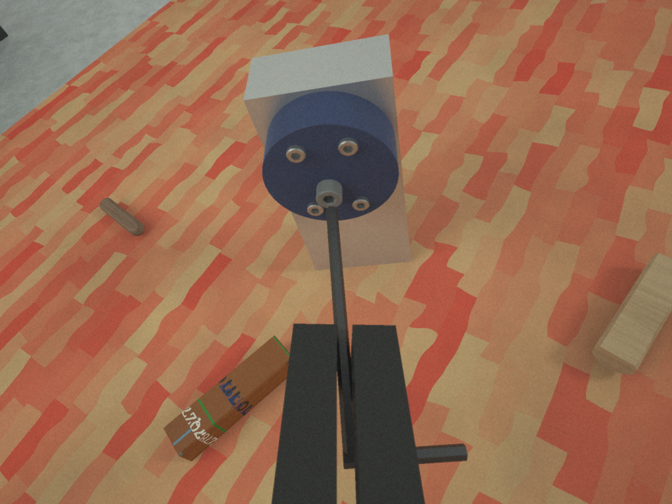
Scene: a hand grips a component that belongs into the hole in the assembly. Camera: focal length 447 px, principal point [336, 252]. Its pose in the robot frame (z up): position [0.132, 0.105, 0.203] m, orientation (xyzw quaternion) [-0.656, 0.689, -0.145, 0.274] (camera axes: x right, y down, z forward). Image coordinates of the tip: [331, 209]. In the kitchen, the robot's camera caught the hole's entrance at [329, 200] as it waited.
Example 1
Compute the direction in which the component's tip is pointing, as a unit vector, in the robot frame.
[1.00, 0.08, 0.00]
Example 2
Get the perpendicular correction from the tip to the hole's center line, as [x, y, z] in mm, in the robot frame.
[0.0, 1.5, -2.3]
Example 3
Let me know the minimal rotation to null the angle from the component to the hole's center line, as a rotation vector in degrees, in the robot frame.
[0, 0, -4]
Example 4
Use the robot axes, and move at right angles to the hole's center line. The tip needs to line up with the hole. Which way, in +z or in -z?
-z
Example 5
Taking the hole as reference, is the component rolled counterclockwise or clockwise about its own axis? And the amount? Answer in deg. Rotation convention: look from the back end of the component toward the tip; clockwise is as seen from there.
Hard to tell from this view: somewhere between 23 degrees clockwise and 9 degrees counterclockwise. A closer look or another angle would help.
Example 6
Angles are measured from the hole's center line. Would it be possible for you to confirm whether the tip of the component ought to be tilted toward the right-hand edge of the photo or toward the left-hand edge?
It ought to be tilted toward the right-hand edge.
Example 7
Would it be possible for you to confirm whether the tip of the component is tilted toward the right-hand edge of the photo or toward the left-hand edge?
It is tilted toward the left-hand edge.
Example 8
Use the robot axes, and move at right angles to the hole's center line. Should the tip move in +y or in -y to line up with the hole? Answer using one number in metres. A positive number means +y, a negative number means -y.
0.0015
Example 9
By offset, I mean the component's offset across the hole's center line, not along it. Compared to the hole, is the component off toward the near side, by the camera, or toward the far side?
Toward the near side, 2.6 mm.
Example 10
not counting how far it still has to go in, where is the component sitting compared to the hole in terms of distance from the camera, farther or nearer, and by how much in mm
nearer, 2.6 mm
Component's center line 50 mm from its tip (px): [342, 340]
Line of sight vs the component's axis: 49 degrees
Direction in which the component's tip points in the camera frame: [-0.07, -0.81, 0.58]
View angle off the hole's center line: 49 degrees
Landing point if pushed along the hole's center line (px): [331, 195]
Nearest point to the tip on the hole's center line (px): [328, 213]
